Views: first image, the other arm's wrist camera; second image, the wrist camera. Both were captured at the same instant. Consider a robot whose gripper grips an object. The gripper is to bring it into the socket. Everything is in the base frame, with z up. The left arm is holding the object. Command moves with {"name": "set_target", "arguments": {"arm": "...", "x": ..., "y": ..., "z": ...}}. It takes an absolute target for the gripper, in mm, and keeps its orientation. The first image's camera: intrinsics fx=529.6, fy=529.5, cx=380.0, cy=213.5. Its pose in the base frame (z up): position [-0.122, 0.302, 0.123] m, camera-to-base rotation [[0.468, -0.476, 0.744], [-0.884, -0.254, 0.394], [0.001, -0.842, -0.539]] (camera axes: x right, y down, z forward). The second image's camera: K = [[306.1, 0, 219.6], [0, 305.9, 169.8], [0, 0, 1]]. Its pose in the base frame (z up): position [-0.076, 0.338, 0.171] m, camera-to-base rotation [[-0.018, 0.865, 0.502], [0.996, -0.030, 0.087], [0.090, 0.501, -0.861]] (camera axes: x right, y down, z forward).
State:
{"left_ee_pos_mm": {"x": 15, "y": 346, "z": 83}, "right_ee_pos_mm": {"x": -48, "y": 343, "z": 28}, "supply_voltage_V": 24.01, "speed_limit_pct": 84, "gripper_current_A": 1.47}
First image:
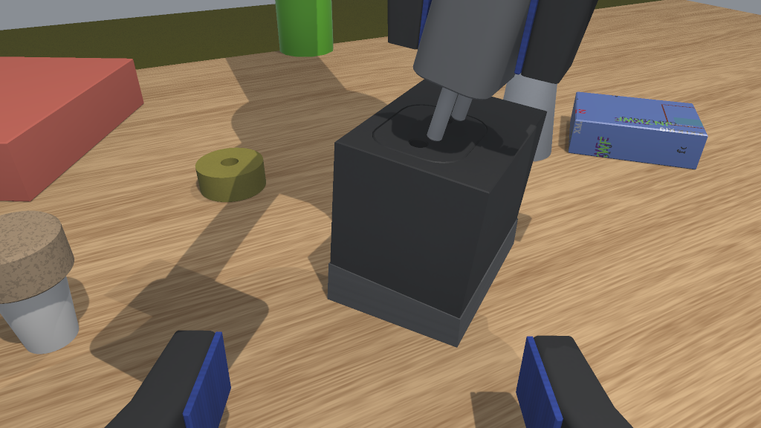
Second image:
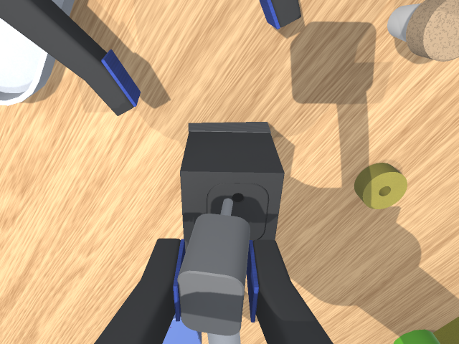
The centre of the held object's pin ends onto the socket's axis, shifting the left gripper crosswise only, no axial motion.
{"name": "set_target", "arguments": {"arm": "left", "x": 15, "y": 350, "z": 83}}
